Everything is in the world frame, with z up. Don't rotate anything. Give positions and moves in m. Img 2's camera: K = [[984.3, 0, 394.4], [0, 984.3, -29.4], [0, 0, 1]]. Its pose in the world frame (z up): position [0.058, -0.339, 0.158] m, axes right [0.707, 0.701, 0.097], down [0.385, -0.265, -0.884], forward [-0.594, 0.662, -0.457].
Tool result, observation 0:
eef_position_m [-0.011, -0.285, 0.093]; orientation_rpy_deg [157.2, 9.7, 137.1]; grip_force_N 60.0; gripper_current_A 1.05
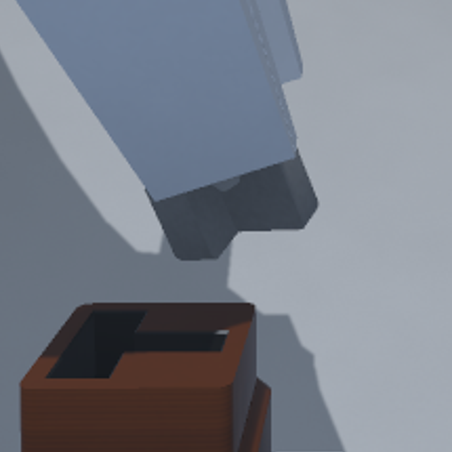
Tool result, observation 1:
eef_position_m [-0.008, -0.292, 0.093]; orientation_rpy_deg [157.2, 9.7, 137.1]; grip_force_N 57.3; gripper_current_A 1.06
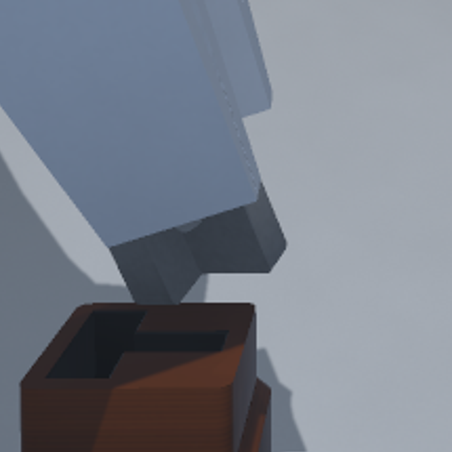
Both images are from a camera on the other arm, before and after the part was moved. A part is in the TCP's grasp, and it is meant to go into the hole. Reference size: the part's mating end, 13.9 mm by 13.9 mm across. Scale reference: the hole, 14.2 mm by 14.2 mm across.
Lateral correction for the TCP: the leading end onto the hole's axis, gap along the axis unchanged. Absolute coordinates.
[-0.005, -0.303, 0.097]
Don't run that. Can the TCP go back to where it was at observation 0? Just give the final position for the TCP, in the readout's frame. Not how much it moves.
[-0.011, -0.285, 0.093]
